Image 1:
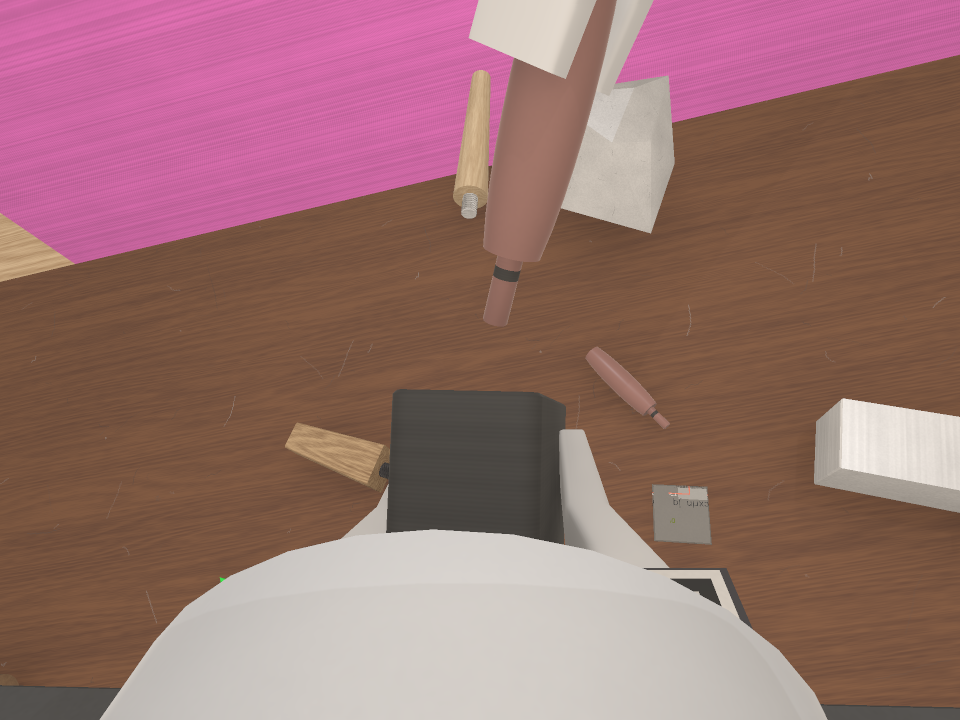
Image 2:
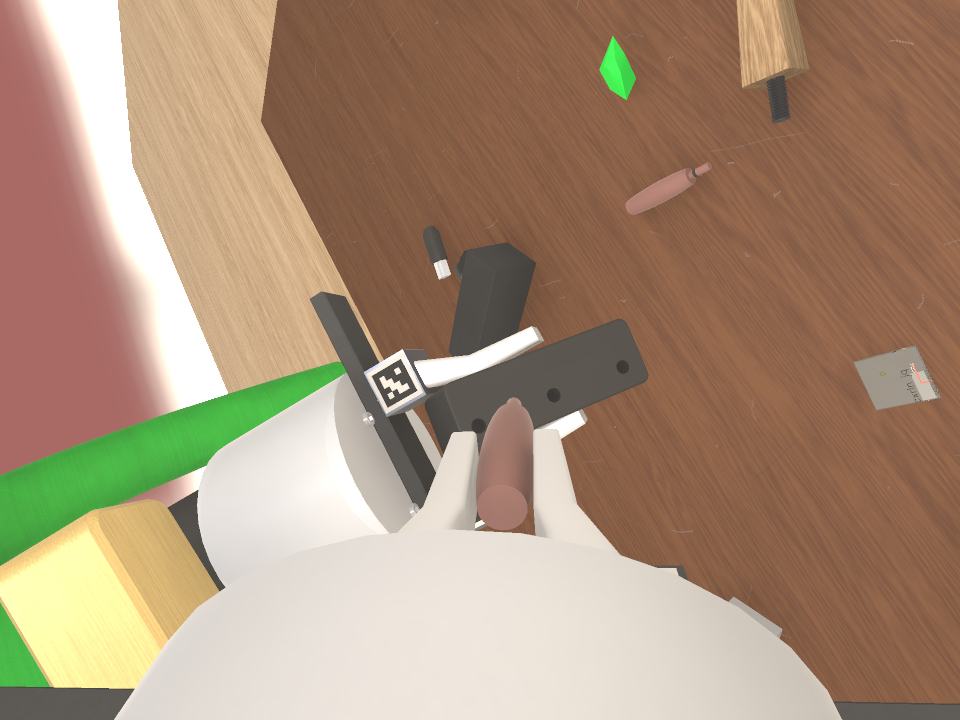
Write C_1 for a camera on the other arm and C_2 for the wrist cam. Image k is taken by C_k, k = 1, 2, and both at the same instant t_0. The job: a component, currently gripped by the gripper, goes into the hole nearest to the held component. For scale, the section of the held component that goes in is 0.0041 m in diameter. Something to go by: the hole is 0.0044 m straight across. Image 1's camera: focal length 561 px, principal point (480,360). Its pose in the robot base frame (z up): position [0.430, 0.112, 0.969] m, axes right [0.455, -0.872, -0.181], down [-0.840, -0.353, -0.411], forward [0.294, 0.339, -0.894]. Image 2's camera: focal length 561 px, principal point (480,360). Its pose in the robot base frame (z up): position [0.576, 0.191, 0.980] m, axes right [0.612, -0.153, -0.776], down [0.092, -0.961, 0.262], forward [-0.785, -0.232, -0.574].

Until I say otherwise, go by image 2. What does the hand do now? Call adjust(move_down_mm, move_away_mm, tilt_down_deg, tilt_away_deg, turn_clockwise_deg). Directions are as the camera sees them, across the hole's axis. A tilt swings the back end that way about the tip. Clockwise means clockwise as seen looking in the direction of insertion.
adjust(2.6, -8.1, -18, 27, 0)
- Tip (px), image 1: (494,321)
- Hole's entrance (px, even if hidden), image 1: (496,392)
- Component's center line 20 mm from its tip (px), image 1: (524,198)
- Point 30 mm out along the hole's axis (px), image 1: (501,194)
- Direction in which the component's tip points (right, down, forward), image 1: [-0.21, 0.89, 0.41]
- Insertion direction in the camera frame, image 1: [-0.03, 0.99, -0.10]
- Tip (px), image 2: (513,404)
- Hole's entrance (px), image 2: (478,425)
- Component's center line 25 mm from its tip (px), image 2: (509,441)
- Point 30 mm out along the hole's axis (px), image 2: (508,417)
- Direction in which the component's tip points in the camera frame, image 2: [0.10, -0.26, 0.96]
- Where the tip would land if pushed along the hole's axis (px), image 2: (501,408)
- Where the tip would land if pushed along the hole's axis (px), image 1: (492,394)
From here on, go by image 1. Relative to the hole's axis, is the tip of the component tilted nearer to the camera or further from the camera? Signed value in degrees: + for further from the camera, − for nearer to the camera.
30
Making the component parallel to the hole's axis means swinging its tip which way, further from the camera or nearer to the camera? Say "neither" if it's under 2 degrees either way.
Nearer
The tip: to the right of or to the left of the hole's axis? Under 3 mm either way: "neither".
neither
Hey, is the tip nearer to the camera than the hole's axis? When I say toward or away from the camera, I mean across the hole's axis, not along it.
No
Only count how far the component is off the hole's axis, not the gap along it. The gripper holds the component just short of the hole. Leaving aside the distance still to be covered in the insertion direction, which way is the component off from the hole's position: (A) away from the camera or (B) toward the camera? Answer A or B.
A
